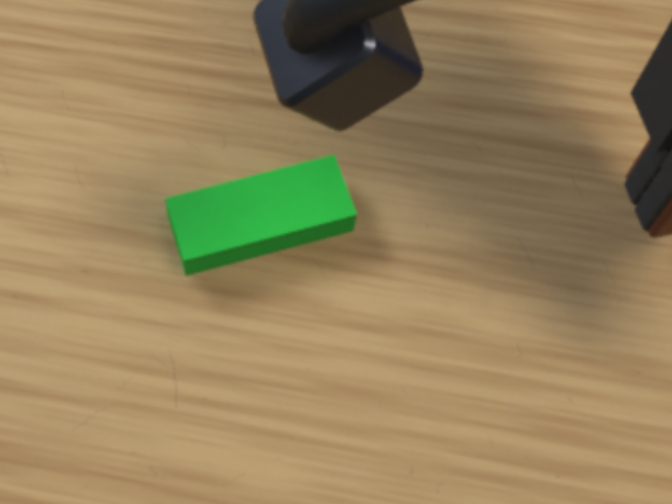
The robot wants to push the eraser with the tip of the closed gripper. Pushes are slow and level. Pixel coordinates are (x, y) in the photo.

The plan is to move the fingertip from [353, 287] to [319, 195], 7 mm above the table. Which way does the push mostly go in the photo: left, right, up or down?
up

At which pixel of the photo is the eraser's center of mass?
[260, 214]

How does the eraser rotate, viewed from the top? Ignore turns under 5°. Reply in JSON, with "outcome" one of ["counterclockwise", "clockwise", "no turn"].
{"outcome": "counterclockwise"}
